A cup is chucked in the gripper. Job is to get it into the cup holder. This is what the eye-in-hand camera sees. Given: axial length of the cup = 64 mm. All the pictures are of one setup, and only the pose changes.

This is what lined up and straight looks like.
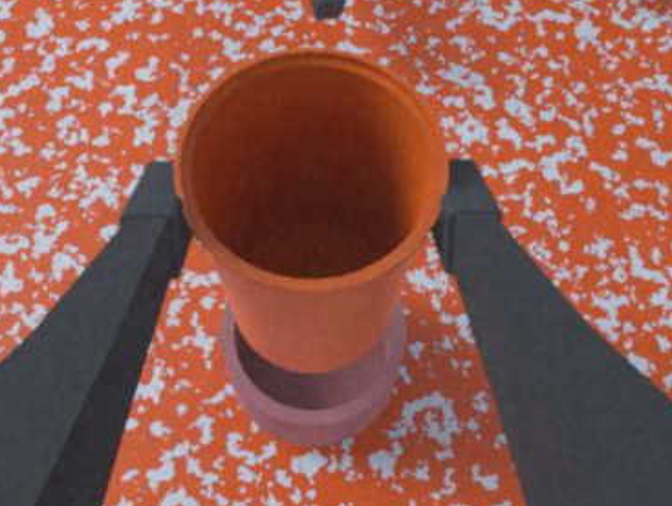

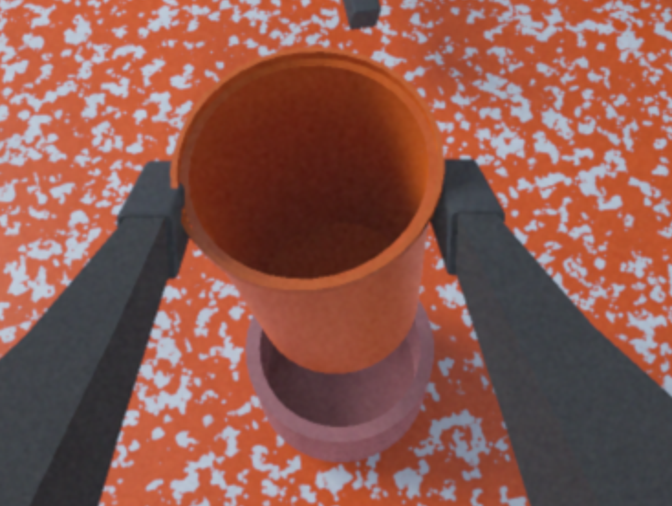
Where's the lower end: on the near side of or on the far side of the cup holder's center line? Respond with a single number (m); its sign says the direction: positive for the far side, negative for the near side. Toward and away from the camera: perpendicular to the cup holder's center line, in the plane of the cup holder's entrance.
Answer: +0.0041
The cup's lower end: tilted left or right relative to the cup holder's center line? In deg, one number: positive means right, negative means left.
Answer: +4
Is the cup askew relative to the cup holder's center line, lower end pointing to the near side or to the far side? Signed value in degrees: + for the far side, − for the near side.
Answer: 0
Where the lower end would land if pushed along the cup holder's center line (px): [339, 329]
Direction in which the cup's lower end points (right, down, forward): [0.06, 0.45, 0.89]

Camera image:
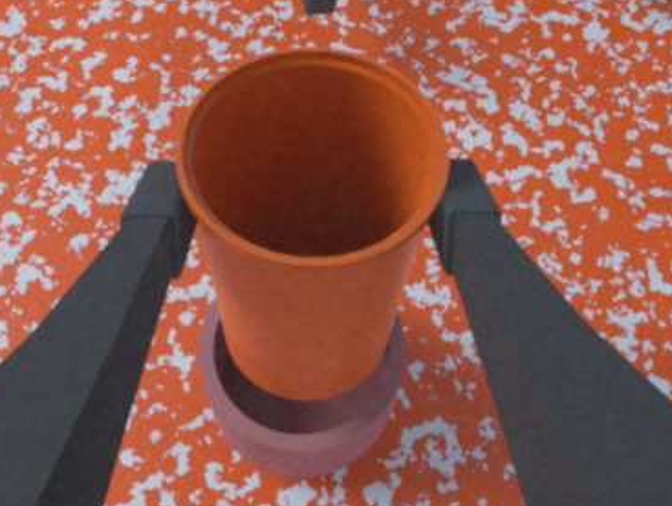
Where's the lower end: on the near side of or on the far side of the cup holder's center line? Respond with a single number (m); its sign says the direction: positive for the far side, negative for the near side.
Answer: +0.0027
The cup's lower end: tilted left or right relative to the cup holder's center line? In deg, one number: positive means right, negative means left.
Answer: -1
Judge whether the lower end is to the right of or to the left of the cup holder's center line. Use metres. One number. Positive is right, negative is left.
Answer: +0.0012
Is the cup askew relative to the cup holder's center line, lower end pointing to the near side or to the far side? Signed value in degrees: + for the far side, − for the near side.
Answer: -6
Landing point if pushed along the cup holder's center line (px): [307, 333]
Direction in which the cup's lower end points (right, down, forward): [-0.06, 0.58, 0.81]
